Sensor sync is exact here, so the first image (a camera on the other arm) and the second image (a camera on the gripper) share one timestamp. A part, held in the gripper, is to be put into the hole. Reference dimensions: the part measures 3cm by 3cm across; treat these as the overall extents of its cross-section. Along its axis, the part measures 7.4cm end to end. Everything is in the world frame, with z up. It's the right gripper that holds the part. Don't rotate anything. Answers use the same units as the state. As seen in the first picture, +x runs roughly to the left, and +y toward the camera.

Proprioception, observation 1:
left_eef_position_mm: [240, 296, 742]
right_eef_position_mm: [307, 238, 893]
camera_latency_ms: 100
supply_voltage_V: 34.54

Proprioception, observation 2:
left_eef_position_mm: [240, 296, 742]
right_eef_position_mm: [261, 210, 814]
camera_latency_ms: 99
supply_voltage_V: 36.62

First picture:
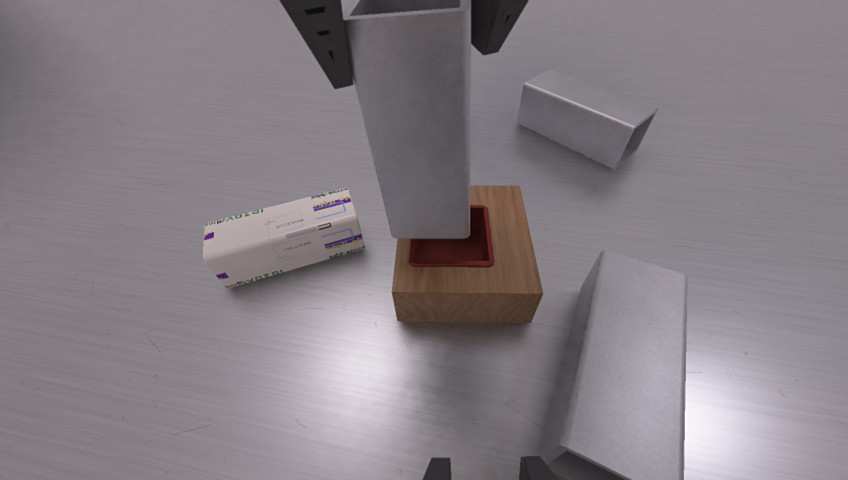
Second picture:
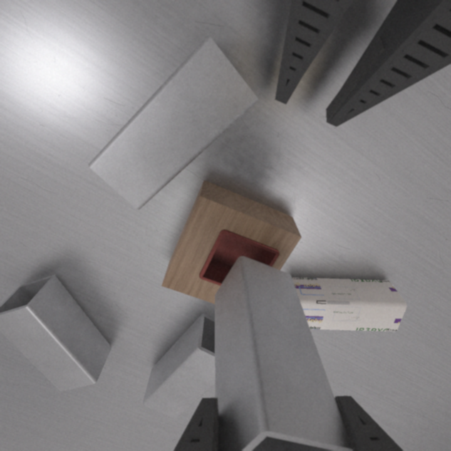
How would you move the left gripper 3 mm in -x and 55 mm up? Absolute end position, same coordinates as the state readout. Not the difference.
[237, 296, 797]
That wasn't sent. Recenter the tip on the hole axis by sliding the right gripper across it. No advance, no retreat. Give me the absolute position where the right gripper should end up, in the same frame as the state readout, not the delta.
[253, 210, 814]
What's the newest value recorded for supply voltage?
36.62 V
